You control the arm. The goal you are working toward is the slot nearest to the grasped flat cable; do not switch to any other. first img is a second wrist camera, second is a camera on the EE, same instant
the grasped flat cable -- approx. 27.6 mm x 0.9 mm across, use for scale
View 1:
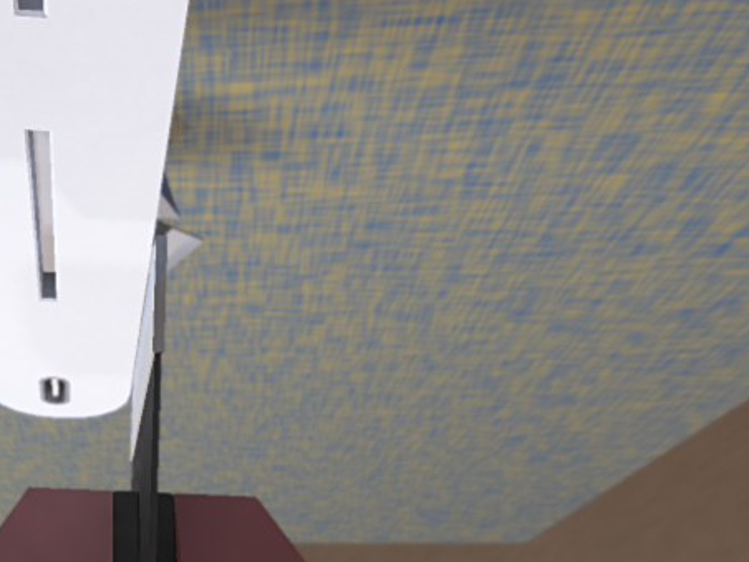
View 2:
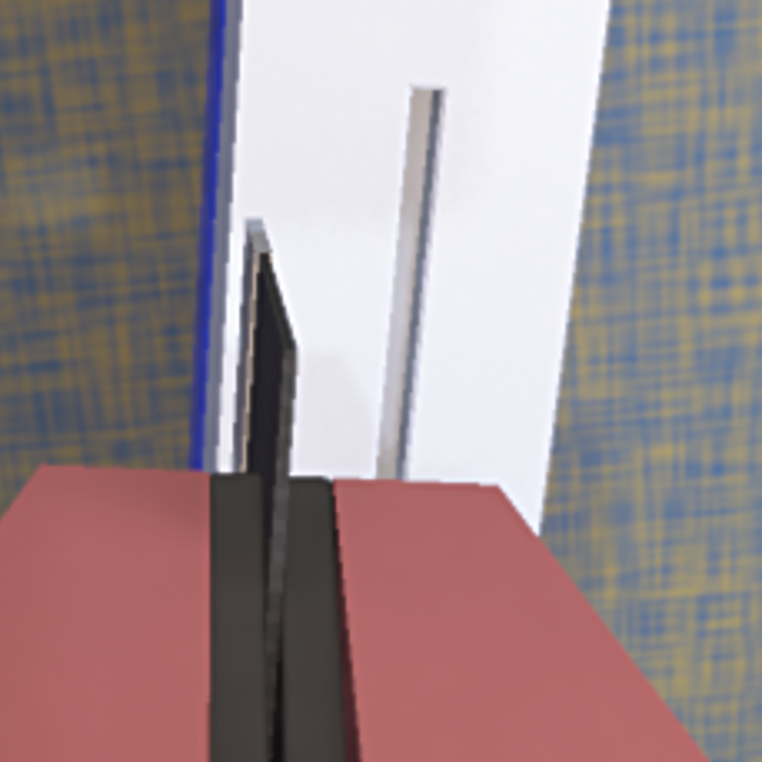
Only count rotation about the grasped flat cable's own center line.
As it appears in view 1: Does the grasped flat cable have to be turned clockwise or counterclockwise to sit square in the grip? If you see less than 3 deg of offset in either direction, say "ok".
ok
